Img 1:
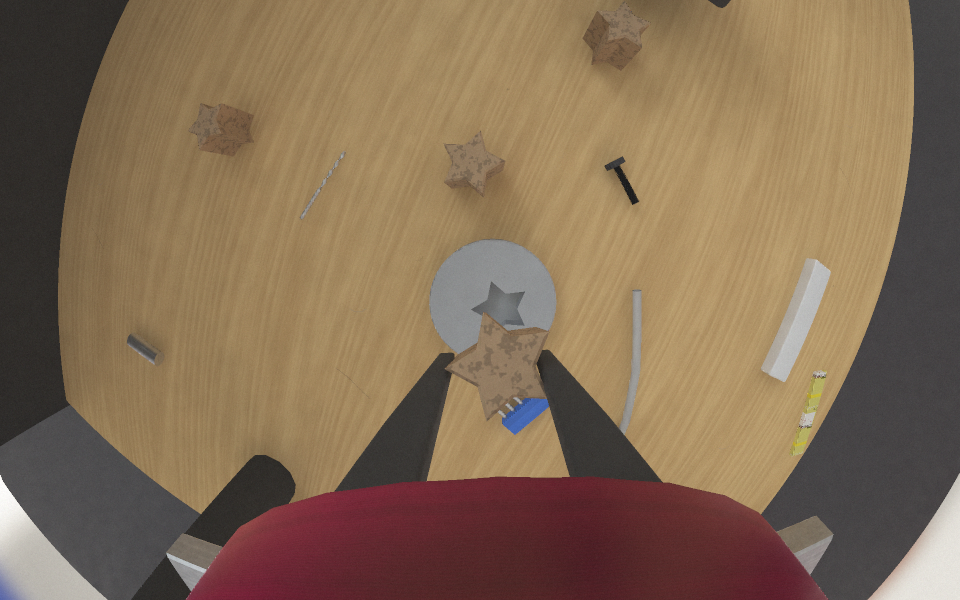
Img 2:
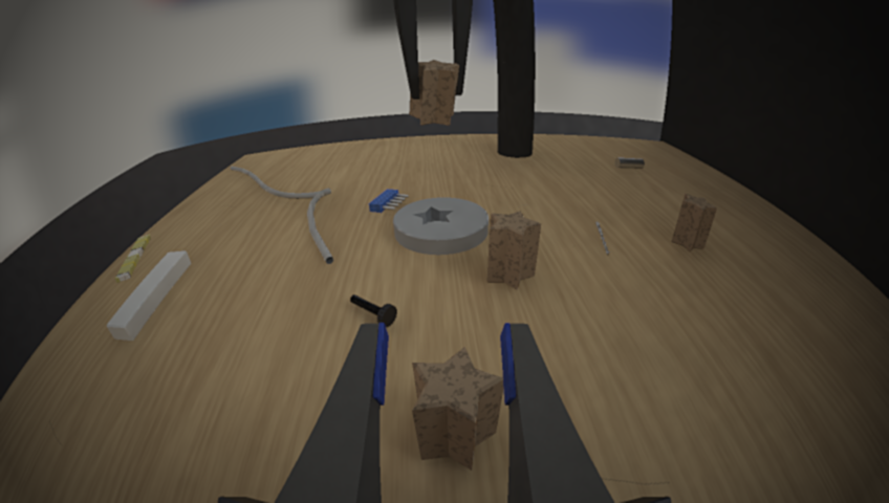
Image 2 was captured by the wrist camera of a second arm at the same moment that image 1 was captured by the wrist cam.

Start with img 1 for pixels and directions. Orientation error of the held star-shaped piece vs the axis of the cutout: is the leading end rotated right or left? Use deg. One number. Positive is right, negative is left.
1

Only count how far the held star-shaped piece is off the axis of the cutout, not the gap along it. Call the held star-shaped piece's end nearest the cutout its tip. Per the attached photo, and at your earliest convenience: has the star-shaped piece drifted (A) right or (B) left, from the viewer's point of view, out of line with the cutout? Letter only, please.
B

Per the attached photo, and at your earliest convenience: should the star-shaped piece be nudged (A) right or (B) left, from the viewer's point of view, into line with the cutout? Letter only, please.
A

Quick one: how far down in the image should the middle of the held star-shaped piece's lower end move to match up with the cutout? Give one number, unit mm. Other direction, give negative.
0.4

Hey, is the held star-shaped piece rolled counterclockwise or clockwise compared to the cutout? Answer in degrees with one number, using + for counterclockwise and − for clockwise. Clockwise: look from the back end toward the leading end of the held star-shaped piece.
1

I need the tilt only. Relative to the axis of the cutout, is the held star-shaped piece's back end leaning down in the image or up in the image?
Up

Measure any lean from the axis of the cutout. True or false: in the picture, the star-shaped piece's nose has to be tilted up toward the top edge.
True
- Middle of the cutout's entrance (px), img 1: (500, 309)
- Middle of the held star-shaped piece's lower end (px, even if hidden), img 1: (500, 353)
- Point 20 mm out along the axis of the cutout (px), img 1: (501, 316)
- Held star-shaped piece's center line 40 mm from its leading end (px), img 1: (502, 366)
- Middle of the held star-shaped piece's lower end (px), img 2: (432, 118)
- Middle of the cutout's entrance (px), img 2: (433, 215)
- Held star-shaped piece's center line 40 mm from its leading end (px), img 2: (436, 69)
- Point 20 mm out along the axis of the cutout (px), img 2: (432, 194)
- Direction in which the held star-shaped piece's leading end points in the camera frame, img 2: [-0.09, 0.72, 0.69]
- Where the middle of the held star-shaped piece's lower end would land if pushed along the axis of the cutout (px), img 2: (436, 215)
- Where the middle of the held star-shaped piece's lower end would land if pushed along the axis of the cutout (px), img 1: (497, 308)

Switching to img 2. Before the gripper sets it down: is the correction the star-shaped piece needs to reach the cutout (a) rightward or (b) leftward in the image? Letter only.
b

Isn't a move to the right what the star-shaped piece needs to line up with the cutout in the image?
No
